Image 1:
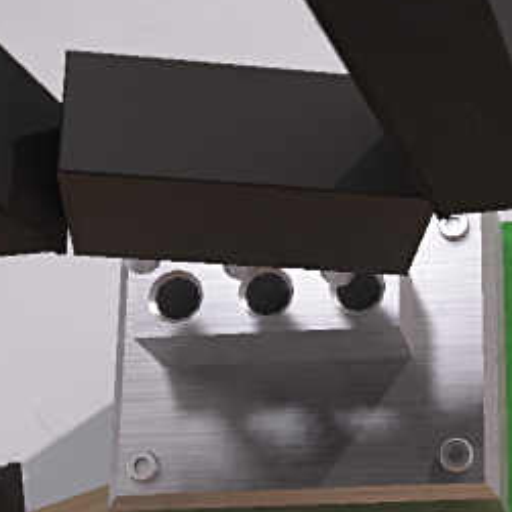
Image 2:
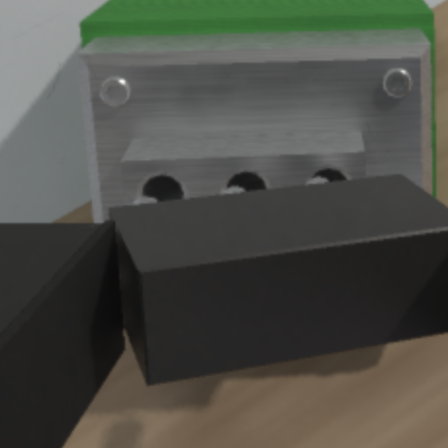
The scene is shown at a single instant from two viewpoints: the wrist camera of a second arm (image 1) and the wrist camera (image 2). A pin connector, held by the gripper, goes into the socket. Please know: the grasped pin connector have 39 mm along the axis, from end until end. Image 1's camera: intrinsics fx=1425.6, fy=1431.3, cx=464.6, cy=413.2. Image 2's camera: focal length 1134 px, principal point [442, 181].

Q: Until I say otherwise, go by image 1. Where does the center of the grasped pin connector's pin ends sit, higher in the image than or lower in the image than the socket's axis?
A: higher
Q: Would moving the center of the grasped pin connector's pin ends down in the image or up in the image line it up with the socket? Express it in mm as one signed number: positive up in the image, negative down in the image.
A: -1
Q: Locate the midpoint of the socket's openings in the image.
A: [265, 292]
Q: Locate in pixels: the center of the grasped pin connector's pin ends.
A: [240, 262]
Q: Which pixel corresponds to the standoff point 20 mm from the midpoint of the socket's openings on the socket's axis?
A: [225, 233]
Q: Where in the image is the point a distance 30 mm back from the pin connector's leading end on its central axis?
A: [251, 160]
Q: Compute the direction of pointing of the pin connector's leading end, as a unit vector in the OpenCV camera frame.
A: [-0.19, 0.25, 0.95]
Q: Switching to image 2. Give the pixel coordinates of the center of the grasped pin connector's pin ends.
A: [234, 203]
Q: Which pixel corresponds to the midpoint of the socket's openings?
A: [246, 192]
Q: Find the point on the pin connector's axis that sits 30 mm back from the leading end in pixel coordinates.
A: [294, 276]
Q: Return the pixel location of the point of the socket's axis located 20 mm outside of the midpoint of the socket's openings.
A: [238, 237]
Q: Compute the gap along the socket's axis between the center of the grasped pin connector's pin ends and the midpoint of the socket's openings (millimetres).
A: 8 mm
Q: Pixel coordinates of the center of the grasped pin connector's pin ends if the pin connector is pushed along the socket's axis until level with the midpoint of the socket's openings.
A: [237, 186]
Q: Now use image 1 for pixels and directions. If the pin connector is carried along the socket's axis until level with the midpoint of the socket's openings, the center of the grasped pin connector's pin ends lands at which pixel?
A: [257, 285]
